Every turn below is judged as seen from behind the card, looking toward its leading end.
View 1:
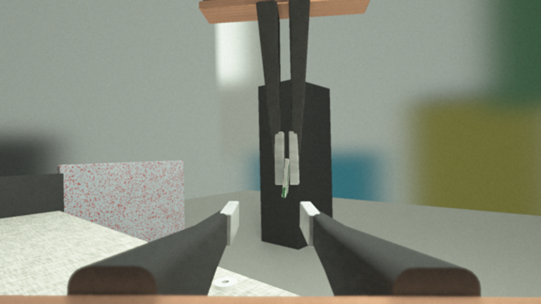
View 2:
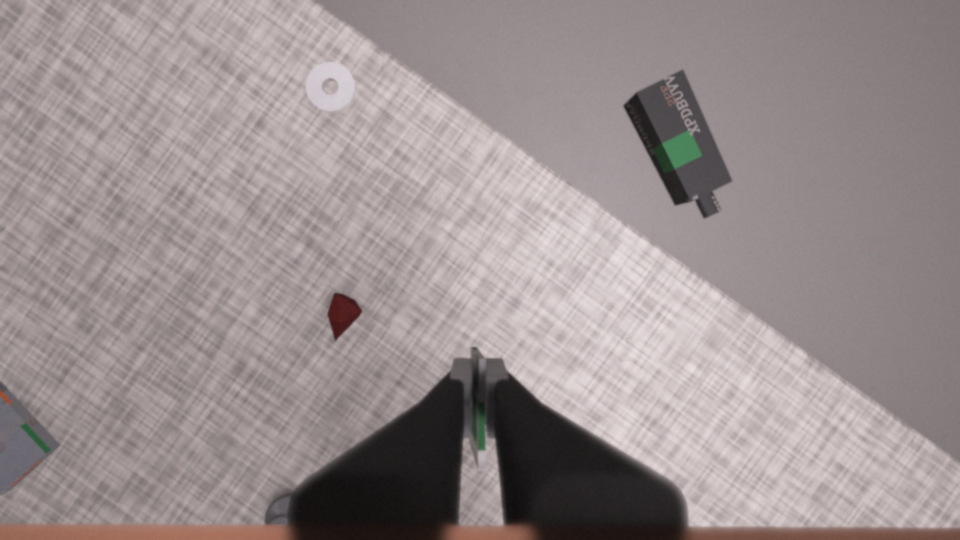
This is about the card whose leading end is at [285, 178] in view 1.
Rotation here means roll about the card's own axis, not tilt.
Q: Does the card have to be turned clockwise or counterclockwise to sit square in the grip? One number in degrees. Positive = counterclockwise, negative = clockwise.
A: -6

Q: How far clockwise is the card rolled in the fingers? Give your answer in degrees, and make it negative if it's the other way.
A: -6
